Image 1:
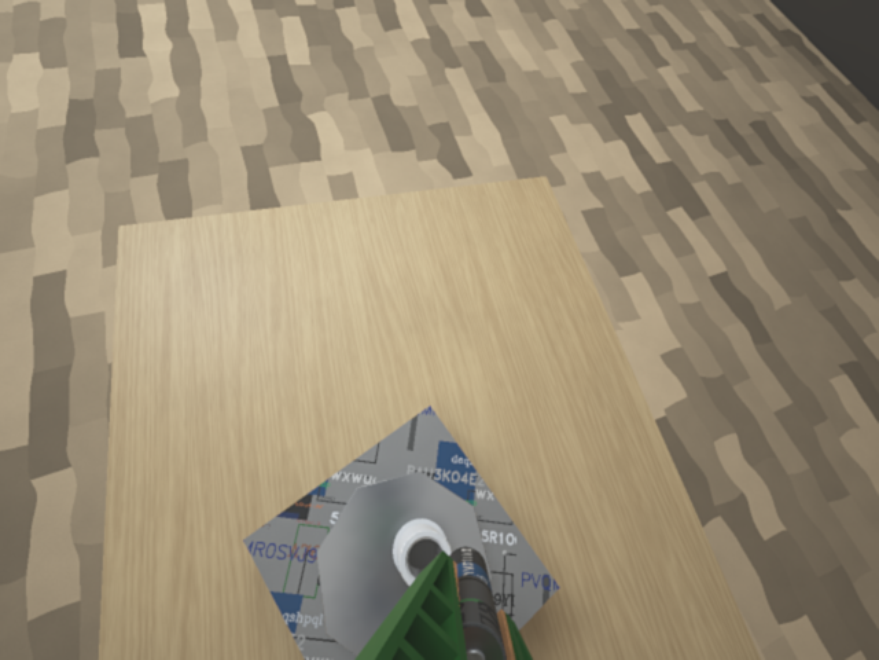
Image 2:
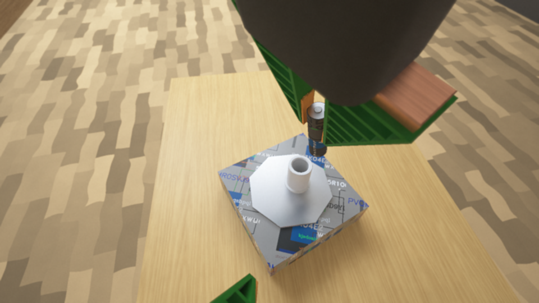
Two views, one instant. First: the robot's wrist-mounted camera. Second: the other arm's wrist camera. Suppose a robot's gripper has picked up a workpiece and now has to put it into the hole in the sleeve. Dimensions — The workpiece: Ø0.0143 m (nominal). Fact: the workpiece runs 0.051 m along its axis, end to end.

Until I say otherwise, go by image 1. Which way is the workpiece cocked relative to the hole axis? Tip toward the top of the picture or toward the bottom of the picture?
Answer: Up
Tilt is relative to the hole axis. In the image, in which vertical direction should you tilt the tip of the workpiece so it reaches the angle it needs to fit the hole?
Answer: Down
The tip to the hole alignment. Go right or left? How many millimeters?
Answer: Left, 12 mm
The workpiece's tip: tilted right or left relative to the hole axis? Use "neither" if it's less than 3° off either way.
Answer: Right
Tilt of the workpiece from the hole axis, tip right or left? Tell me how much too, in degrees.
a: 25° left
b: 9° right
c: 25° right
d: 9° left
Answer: b
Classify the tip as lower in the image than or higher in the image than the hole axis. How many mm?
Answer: Higher, 1 mm
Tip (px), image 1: x=466, y=569
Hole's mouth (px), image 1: x=426, y=560
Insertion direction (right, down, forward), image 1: [-0.12, 0.38, 0.92]
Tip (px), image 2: x=318, y=149
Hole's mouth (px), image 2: x=300, y=164
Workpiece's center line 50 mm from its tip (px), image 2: x=318, y=110
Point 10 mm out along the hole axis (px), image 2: x=301, y=158
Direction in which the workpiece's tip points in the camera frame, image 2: [0.17, 0.48, 0.86]
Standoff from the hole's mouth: 23 mm
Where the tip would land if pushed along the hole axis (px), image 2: x=313, y=165
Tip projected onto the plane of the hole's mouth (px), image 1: x=455, y=557
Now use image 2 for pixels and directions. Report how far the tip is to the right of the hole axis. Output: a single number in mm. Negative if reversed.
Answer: 11
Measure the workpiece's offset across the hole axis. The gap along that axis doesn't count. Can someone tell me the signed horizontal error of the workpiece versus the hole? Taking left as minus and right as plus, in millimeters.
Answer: +11 mm
